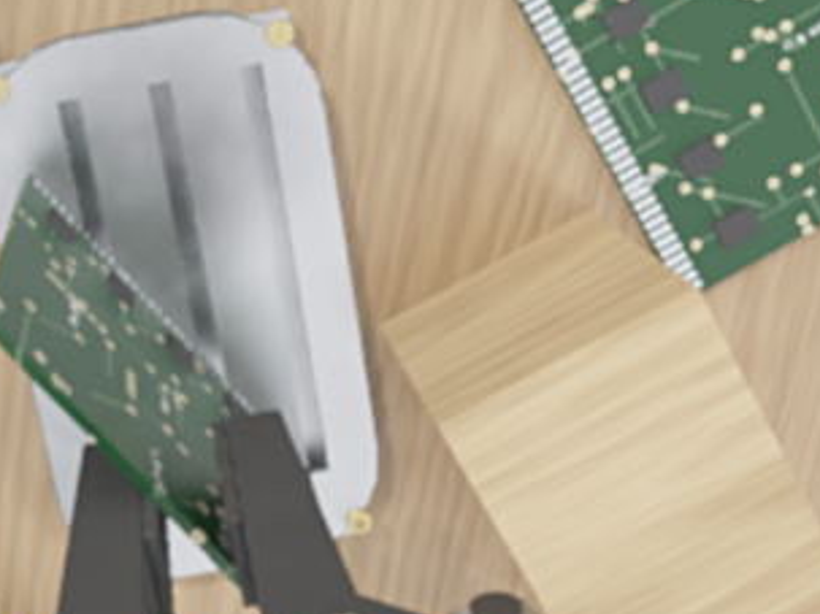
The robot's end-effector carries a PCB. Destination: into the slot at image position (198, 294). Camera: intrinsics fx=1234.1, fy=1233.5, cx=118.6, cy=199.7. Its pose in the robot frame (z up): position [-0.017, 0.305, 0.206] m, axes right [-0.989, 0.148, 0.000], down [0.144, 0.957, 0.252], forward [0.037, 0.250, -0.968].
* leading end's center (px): (170, 327)
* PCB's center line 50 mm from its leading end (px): (185, 461)
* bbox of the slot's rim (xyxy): [147, 80, 246, 489]
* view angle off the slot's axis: 19.3 degrees
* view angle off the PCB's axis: 20.6 degrees
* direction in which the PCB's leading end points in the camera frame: [0.00, -0.25, 0.97]
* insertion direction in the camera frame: [0.00, -0.25, 0.97]
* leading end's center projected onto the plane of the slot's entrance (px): (169, 325)

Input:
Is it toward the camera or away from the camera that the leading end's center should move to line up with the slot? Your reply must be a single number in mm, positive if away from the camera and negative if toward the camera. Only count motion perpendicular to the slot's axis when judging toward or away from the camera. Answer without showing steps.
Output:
-5

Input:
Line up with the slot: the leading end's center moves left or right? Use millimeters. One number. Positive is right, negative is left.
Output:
+6

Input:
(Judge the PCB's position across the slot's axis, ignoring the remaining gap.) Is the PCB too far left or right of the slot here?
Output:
left

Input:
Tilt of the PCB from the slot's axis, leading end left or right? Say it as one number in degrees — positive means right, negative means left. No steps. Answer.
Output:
0.0

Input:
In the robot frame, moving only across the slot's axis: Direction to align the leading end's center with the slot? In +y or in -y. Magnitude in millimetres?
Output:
-y, 5 mm

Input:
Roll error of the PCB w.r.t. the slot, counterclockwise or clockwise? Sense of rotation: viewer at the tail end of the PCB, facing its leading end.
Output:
counterclockwise

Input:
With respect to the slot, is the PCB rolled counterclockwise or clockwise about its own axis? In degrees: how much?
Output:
counterclockwise, 30.9 degrees

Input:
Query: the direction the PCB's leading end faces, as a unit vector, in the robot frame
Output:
[0.00, 0.00, -1.00]

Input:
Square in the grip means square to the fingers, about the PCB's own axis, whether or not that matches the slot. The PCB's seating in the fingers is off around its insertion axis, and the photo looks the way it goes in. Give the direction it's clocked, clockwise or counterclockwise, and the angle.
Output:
counterclockwise, 30.9°

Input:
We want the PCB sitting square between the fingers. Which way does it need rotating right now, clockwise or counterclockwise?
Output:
It needs rotating clockwise, by 30.9°.

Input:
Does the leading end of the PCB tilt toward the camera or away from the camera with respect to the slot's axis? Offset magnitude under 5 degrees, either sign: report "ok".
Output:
ok

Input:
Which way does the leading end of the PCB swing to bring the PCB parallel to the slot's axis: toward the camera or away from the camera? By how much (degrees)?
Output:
0.0 degrees

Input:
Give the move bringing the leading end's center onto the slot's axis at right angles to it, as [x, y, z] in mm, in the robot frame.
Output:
[-5.6, -4.9, 0.0]
